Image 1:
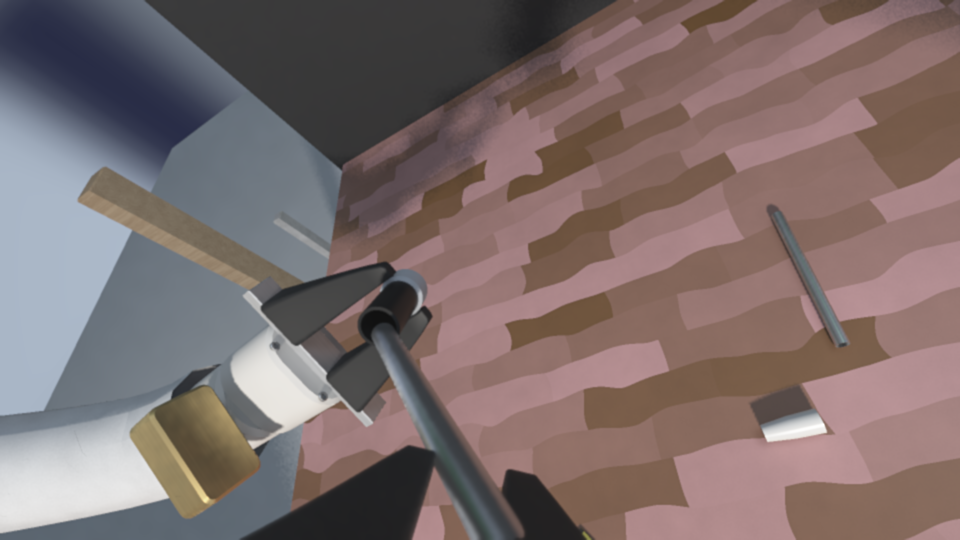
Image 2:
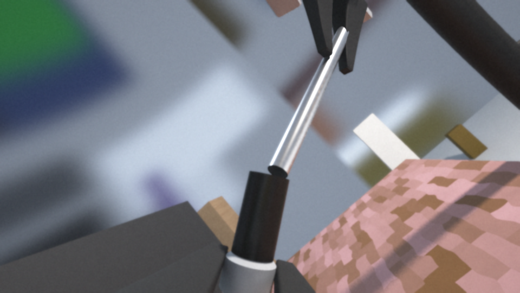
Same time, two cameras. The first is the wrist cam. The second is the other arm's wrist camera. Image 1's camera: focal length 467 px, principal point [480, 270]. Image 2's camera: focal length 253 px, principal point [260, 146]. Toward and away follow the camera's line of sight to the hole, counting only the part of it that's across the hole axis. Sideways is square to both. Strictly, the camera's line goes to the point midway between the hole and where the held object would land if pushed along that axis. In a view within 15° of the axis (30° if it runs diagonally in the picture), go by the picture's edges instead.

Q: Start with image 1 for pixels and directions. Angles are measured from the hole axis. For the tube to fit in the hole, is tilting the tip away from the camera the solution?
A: No

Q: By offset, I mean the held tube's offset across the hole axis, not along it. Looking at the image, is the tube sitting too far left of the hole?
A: No

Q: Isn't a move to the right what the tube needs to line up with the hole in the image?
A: No

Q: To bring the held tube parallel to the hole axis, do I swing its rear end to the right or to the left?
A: Left

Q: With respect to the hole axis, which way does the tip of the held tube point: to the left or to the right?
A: Left
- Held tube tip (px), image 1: [383, 334]
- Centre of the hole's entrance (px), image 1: [378, 327]
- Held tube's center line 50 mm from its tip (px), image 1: [416, 392]
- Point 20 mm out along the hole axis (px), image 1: [360, 351]
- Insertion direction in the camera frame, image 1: [0.10, -0.30, 0.95]
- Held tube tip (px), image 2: [277, 172]
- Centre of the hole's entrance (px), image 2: [269, 175]
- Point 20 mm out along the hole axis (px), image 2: [279, 128]
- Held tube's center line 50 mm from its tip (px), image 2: [313, 96]
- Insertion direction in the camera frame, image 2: [-0.22, 0.96, -0.17]
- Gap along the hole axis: 0.002 m
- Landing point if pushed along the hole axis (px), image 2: [276, 177]
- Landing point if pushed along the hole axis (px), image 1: [385, 331]

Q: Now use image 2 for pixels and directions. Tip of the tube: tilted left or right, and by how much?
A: Left by 12.0°

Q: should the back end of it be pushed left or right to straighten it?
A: left
